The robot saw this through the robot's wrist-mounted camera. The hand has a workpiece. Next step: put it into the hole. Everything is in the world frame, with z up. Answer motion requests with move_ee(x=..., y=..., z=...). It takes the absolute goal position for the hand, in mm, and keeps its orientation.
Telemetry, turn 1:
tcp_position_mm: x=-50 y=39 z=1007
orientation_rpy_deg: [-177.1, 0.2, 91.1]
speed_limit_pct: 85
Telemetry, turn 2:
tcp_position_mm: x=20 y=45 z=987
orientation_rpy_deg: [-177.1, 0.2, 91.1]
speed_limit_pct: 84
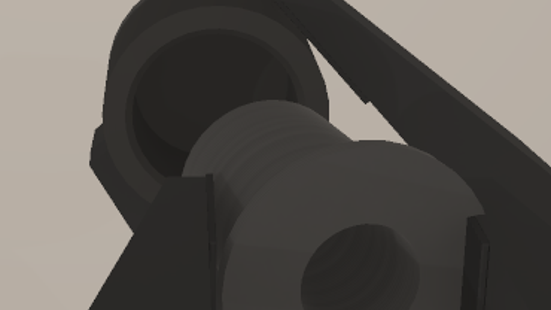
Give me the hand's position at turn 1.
x=-50 y=39 z=1007

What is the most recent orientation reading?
[-177.1, 0.2, 91.1]
